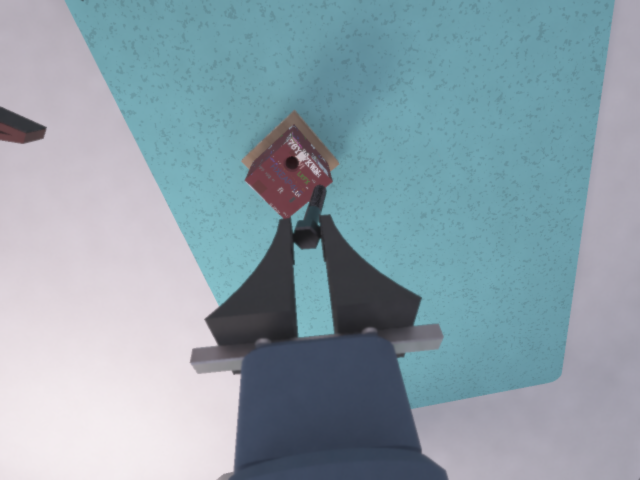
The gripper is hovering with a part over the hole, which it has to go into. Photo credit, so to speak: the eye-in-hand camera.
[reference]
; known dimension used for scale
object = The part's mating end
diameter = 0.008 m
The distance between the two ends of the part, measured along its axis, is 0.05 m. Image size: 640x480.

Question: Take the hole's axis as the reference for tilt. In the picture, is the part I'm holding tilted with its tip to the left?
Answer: No
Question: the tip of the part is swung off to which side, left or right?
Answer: right
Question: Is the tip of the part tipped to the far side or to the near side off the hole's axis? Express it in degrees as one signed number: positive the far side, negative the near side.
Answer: -6
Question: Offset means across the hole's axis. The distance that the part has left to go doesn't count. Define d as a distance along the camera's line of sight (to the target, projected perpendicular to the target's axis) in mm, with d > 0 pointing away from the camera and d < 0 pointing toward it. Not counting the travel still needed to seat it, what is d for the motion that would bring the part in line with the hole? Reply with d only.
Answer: -4.8
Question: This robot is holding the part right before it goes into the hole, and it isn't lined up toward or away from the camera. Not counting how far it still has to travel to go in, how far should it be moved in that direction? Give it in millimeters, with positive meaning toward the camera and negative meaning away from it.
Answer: +4.8 mm
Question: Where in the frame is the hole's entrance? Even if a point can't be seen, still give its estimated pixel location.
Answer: (292, 163)
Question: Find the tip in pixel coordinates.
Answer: (320, 190)
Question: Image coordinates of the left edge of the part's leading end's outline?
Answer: (313, 190)
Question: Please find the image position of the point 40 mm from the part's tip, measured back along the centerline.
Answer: (308, 228)
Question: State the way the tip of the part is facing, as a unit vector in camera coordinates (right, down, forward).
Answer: [0.15, -0.56, 0.82]
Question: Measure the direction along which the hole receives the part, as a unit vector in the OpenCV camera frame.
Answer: [-0.03, -0.47, 0.88]
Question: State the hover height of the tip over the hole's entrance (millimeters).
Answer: 40.6 mm
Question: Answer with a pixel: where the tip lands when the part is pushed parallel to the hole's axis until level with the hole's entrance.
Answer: (317, 169)
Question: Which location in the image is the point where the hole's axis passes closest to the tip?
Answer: (290, 183)
